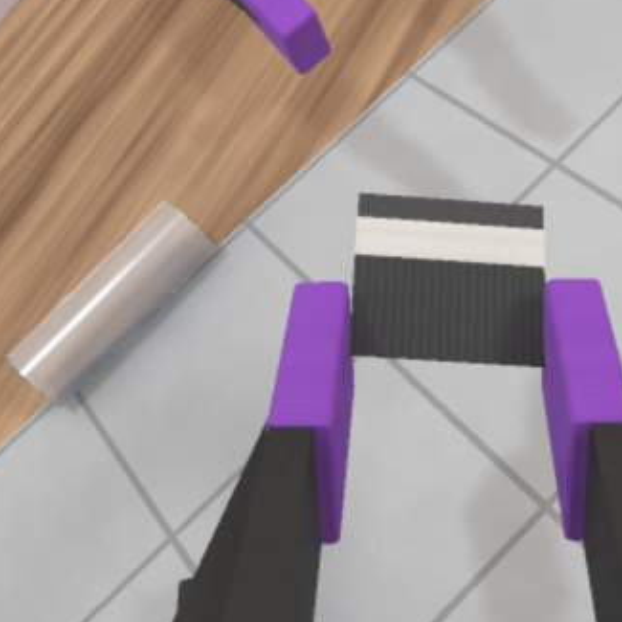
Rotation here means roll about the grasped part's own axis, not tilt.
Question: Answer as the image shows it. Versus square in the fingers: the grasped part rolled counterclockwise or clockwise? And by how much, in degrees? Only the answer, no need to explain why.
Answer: clockwise, 6 deg
